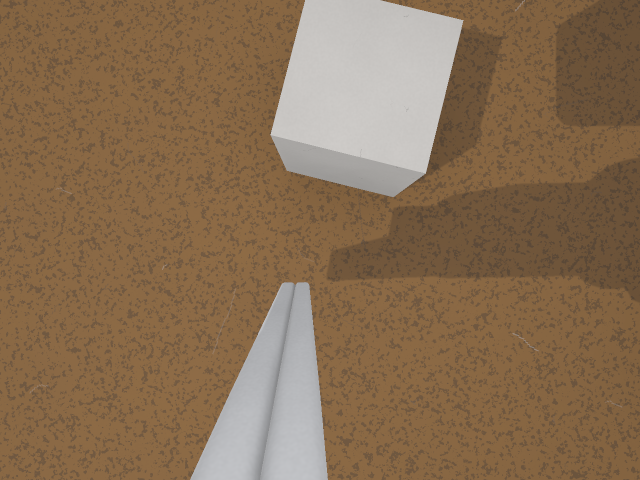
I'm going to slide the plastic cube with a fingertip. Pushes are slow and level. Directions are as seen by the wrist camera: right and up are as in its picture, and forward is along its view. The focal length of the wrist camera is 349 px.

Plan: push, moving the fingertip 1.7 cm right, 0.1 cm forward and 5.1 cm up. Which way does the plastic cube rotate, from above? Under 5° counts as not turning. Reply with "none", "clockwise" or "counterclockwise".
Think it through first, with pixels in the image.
The push goes from (296, 295) to (343, 154).
In the image, it goes mostly up.
The center of mass is at (358, 109).
The push's line passes through the center of mass.
Pushing up, through the center of mass, slides it with almost no turn.
Answer: none
